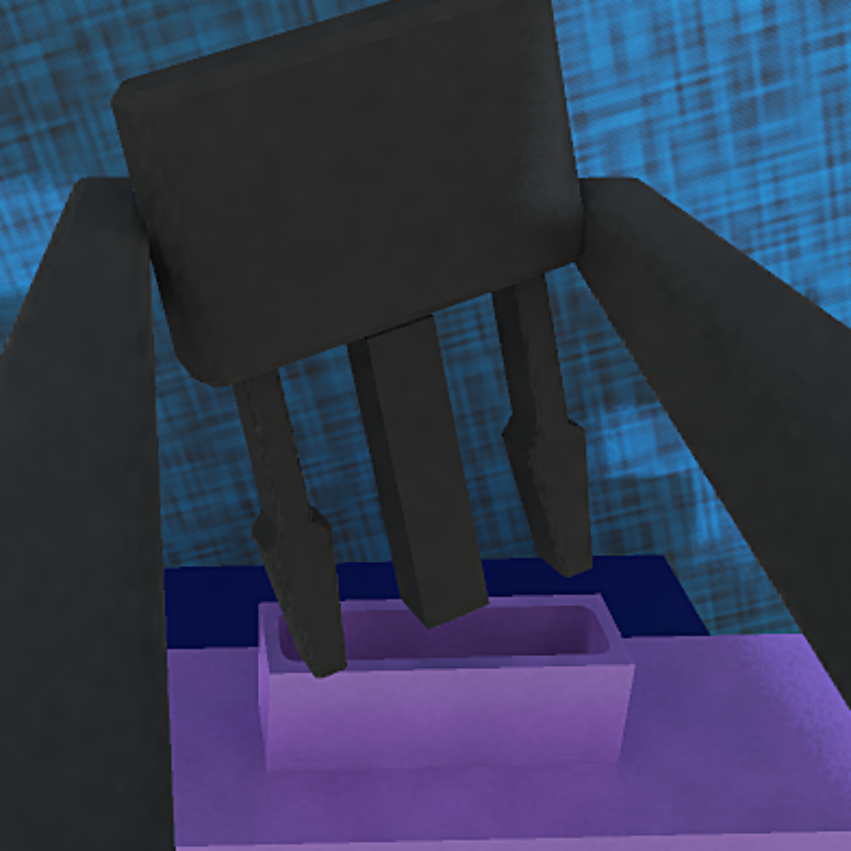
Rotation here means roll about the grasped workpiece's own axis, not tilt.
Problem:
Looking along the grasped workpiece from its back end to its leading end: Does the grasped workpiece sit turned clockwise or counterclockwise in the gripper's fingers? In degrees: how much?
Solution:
Counterclockwise, 15°
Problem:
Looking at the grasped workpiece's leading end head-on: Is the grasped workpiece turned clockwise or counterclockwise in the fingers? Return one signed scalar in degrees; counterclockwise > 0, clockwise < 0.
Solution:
-15
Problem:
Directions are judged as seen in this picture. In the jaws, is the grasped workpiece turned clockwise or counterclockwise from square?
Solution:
Counterclockwise
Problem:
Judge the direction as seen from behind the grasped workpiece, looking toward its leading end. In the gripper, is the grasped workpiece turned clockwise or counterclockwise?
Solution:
Counterclockwise
